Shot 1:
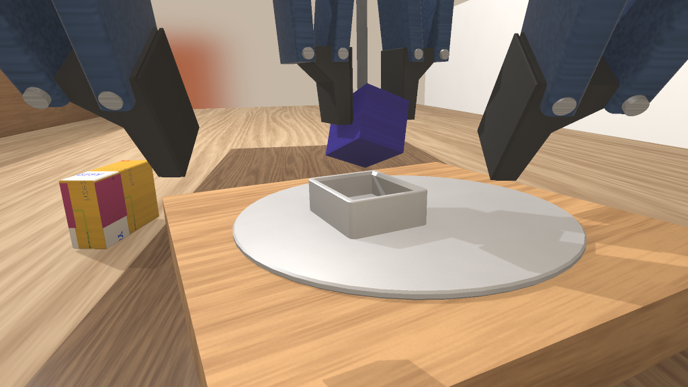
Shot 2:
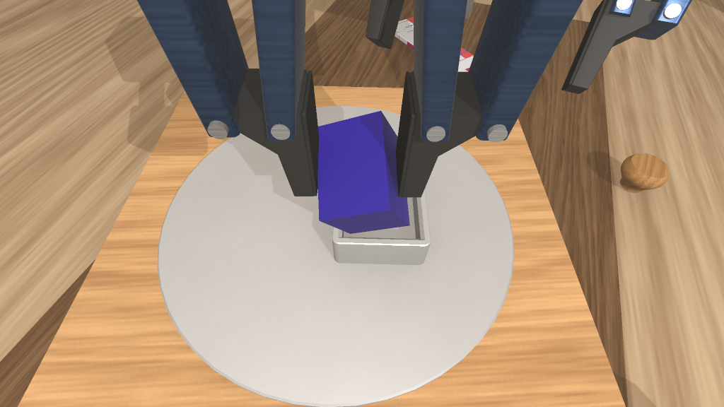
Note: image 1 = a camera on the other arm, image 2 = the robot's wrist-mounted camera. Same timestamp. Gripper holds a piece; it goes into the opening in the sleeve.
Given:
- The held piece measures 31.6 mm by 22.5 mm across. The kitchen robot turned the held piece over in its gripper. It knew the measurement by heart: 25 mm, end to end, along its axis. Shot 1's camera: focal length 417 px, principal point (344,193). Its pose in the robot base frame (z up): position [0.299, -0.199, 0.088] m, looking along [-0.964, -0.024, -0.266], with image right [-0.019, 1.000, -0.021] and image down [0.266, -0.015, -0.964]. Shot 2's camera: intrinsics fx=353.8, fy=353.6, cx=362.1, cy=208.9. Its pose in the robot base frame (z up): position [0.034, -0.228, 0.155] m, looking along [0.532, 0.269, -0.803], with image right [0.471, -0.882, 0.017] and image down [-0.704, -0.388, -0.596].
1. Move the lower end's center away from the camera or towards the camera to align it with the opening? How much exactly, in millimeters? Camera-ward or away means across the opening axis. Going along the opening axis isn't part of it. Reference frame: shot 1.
towards, 6.7 mm
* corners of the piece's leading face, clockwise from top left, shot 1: (325,155), (359,137), (403,153), (365,167)
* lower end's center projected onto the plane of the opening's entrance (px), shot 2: (374,207)

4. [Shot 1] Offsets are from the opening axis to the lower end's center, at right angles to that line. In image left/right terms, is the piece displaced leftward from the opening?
Yes
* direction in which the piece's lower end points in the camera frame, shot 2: [0.35, 0.22, 0.91]
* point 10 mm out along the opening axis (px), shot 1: (364,161)
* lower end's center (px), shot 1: (362,154)
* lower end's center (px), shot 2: (376,188)
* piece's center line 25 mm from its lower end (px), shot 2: (350,165)
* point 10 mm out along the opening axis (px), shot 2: (382,179)
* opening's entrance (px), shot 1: (364,183)
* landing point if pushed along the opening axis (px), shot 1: (362,180)
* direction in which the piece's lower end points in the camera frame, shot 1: [-0.14, 0.96, -0.24]

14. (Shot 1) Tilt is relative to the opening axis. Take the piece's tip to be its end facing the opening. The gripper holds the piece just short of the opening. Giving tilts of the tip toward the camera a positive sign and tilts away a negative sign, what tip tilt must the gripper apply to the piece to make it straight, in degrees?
-30°
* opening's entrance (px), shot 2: (380,195)
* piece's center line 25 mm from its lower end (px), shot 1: (369,104)
